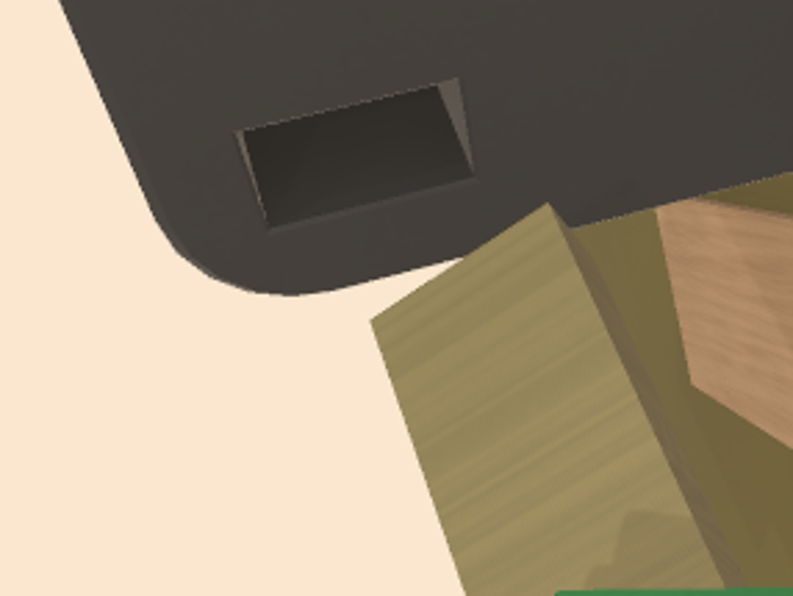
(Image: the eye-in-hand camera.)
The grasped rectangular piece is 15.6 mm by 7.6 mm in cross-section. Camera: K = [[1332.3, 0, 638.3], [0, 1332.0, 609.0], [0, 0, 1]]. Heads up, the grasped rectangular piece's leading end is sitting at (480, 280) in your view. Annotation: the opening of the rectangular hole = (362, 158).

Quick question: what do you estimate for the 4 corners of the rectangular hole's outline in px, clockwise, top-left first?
(236, 135), (459, 82), (475, 179), (269, 231)
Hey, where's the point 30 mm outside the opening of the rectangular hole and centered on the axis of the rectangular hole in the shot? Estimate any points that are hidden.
(457, 435)
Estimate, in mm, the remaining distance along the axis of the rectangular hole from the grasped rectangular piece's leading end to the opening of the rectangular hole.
16.4 mm
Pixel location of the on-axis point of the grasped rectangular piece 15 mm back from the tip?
(543, 434)
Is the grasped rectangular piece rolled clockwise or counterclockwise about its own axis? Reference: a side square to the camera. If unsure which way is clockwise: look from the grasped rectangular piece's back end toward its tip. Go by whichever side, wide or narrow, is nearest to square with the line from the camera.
counterclockwise
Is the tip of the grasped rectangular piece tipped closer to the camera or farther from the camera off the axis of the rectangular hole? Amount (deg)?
3° closer
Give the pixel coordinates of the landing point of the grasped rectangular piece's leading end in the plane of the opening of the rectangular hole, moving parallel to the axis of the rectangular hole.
(426, 142)
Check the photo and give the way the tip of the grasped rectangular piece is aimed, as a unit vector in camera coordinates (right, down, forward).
[-0.34, -0.82, 0.46]
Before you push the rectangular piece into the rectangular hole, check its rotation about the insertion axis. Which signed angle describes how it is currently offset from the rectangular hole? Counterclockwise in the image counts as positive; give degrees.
+25°
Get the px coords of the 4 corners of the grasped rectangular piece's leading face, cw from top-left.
(383, 310), (539, 208), (574, 251), (425, 347)
